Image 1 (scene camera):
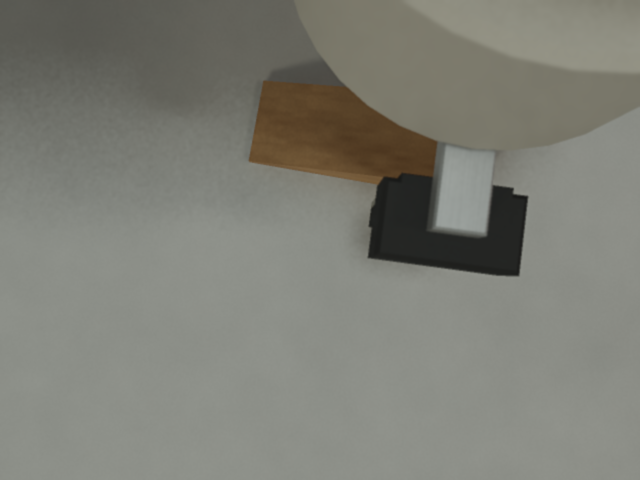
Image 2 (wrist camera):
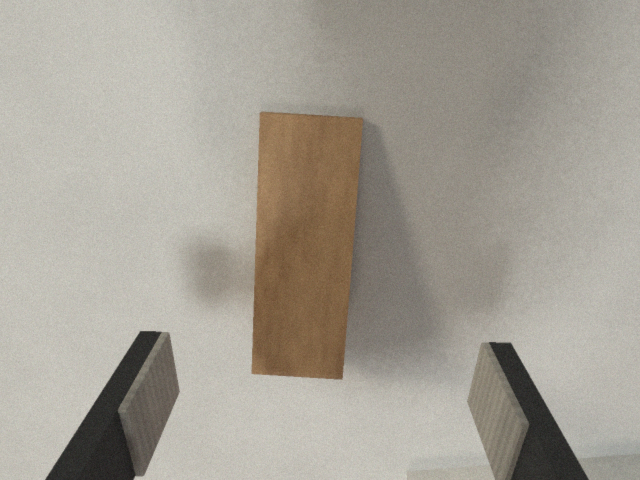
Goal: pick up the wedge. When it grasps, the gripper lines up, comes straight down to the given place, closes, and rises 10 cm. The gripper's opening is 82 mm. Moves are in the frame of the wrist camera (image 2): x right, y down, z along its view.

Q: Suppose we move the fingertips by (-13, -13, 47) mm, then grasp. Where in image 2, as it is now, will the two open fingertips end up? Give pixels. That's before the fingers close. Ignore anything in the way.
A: (184, 293) and (396, 300)

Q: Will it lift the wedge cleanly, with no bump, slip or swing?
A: Yes.

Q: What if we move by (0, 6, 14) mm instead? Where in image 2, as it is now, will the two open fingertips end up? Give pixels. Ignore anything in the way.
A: (191, 367) and (456, 376)
